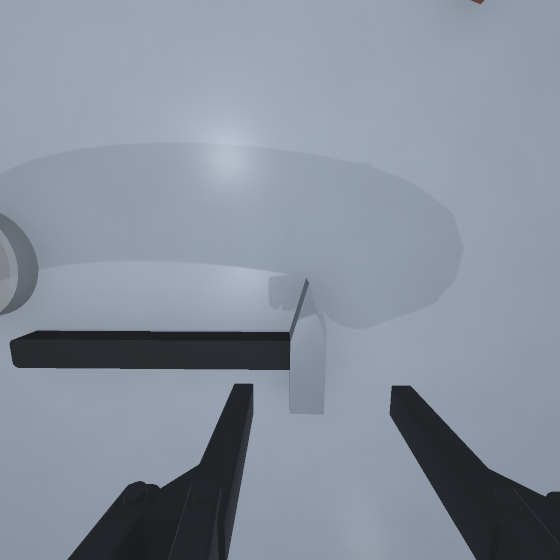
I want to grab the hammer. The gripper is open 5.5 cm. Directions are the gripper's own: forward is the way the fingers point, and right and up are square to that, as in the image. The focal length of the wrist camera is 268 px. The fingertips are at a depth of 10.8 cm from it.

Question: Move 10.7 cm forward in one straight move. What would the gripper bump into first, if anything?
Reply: Nothing
